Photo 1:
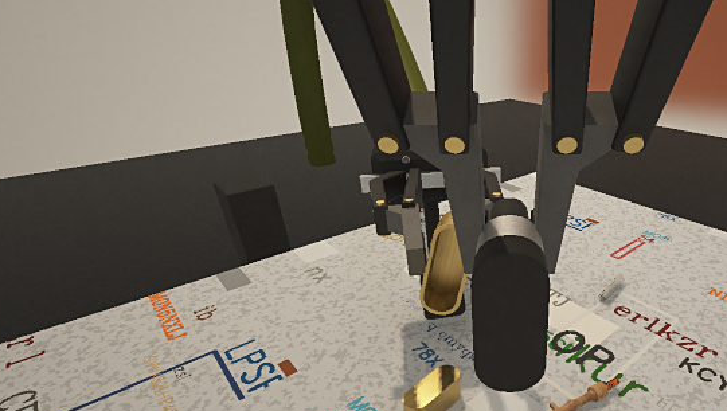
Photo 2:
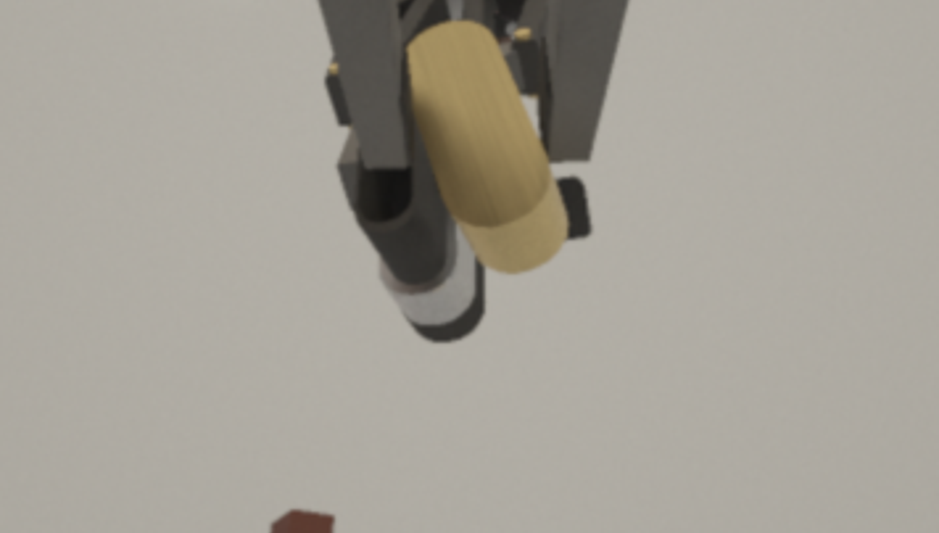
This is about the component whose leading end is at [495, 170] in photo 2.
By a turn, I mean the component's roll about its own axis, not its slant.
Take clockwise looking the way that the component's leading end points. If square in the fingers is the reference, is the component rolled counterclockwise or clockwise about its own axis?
Counterclockwise
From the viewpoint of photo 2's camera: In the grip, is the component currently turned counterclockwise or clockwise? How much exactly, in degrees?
Counterclockwise, 16°
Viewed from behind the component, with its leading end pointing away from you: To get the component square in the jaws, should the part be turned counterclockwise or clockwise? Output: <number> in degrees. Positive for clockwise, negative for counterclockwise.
16
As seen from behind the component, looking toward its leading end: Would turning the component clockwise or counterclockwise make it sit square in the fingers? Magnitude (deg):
Clockwise, 16°
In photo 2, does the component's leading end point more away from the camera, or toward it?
Away
